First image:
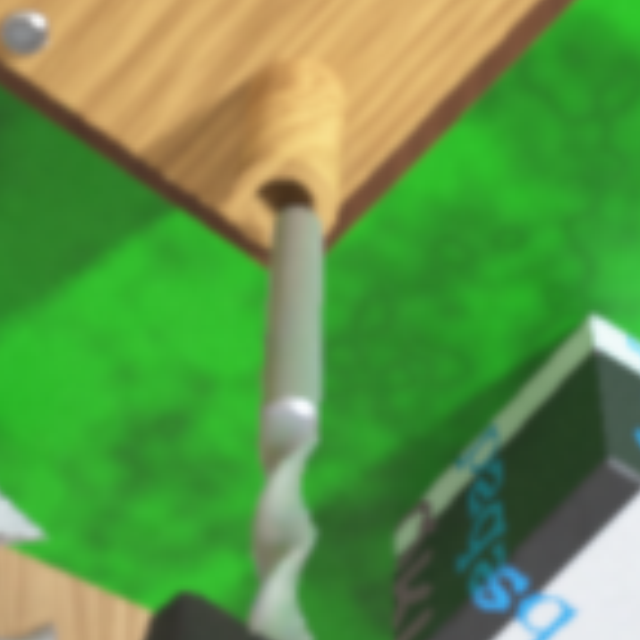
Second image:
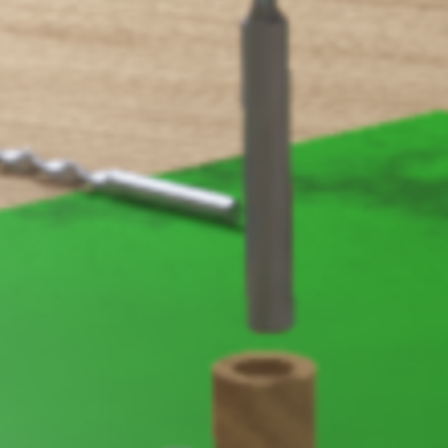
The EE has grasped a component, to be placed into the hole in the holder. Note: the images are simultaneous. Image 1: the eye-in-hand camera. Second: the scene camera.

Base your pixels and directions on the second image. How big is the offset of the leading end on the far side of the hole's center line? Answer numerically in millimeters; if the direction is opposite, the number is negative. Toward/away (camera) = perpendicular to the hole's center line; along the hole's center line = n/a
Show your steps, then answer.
The second image: leading end at (270, 329), hole at (264, 367)
The first image: leading end at (297, 226), hole at (283, 205)
Let g be the gap along the axis, d the offset away from the second image's camera, and s the offset to the right in the second image
s ≈ 0.7 mm
In the second image it looks 3.9 mm out along the axis: 0.95 g + 0.31 d = 3.9
In the first image it looks 1.6 mm across the axis (right is positive): 0.9 d + 0.44 s = 1.6
Solving: g = 3.6 mm, d = 1.4 mm
=> 1.4
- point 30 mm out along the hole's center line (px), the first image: (260, 390)
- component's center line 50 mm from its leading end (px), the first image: (282, 568)
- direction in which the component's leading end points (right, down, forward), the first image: [-0.02, -0.48, 0.88]
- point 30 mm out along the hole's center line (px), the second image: (262, 80)
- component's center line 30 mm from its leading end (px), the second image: (264, 38)
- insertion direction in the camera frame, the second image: [0.02, 0.95, 0.32]
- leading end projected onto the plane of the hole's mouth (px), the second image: (270, 363)
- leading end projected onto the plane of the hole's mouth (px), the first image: (299, 206)
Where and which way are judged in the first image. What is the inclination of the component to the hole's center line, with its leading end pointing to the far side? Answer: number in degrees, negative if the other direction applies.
2
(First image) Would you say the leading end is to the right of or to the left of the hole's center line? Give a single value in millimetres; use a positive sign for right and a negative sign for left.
1.6
